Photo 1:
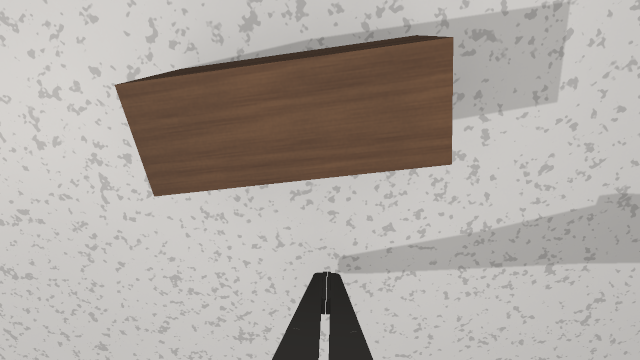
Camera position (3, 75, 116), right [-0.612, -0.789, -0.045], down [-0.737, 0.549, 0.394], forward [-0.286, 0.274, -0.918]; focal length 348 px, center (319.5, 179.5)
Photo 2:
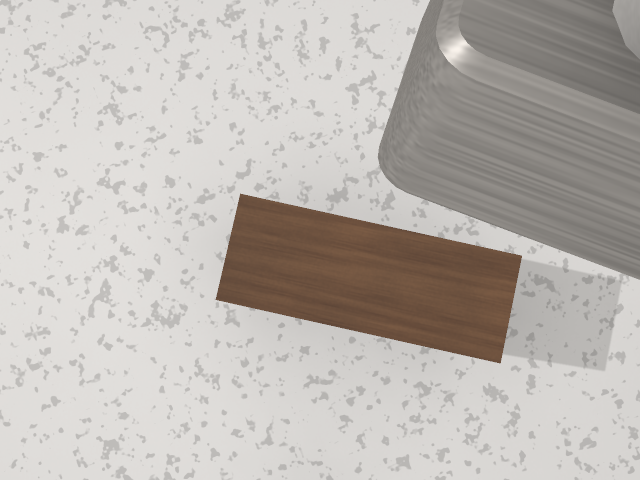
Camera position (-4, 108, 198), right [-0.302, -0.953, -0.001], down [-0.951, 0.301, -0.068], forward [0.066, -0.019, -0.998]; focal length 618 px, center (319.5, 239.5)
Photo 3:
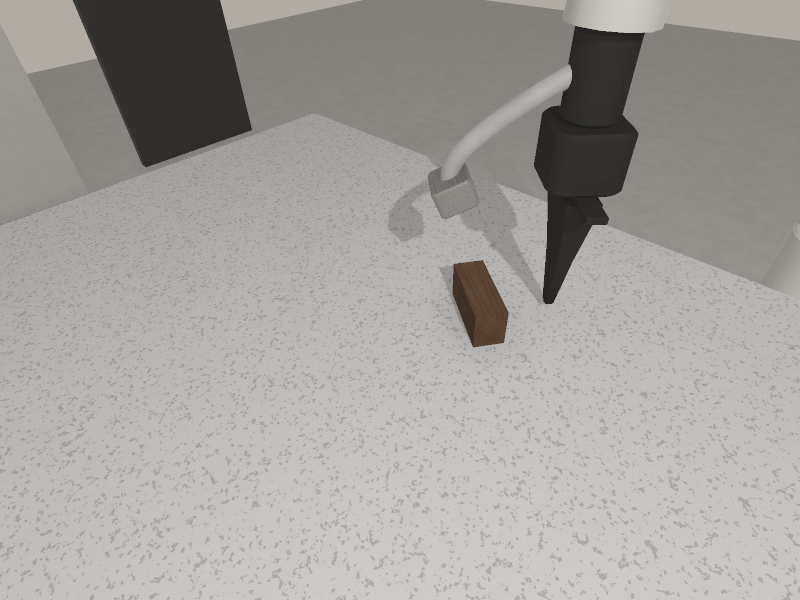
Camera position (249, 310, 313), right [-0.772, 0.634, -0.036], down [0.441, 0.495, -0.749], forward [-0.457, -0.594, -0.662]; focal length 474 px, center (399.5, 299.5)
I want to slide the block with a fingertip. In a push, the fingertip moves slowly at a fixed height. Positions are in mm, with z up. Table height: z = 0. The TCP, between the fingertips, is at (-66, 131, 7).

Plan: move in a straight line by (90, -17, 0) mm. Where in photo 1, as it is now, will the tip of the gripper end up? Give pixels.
(191, 55)

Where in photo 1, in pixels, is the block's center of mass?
(295, 109)

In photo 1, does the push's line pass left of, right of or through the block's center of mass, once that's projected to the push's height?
Left of it

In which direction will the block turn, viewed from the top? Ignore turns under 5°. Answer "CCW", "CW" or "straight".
CW
